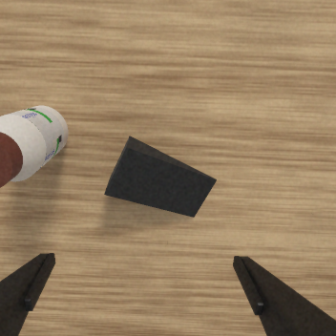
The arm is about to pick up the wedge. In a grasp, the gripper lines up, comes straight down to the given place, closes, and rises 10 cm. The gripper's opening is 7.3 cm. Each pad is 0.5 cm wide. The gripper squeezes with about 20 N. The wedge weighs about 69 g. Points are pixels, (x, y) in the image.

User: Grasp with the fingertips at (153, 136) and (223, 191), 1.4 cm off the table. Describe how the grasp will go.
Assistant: It slips out as the fingers close.
